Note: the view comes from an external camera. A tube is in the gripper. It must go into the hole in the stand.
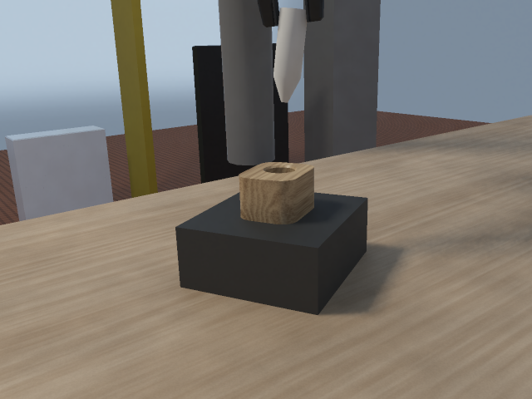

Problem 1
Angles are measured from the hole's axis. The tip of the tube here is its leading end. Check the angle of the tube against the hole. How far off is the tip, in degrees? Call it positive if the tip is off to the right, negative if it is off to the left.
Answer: -7.0°
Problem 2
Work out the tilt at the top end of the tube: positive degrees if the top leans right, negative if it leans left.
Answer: +7.0°
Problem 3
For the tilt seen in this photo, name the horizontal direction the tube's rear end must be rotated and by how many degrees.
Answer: Left, 7.0°
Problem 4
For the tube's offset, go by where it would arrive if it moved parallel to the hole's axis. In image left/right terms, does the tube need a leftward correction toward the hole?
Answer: Yes
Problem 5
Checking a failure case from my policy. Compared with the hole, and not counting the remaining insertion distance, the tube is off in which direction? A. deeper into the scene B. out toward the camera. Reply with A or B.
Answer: A
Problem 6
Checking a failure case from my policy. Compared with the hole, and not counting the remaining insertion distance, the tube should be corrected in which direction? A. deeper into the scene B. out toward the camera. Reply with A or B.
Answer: B
